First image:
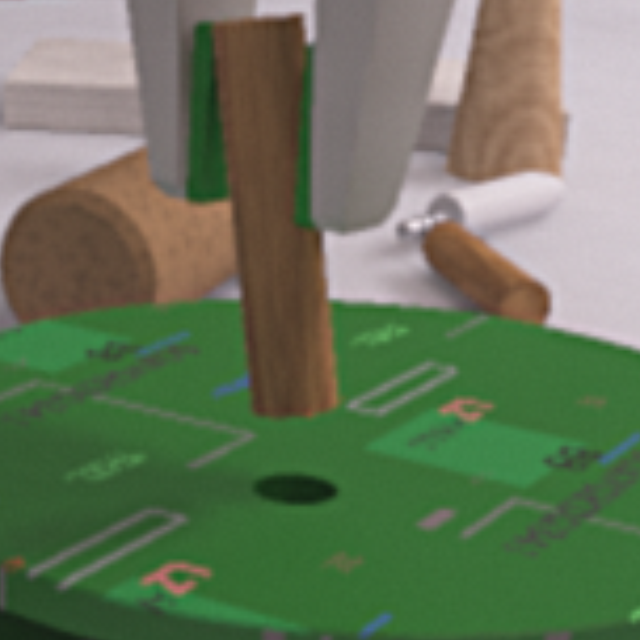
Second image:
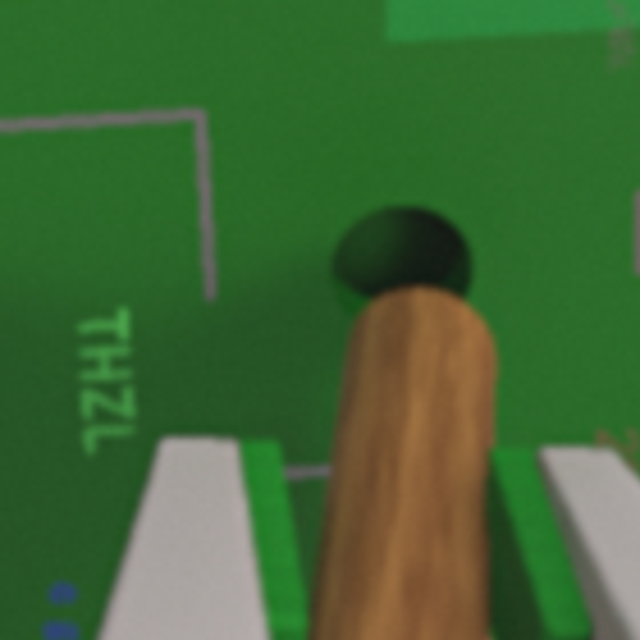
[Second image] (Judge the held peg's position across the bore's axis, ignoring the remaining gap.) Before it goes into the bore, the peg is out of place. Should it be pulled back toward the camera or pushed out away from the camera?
Pulled back

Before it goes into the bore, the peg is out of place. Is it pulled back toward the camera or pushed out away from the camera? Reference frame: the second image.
Pushed out

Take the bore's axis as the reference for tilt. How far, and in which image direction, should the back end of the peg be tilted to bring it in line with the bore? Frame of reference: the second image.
9° to the right

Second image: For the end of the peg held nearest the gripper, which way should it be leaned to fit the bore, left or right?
right
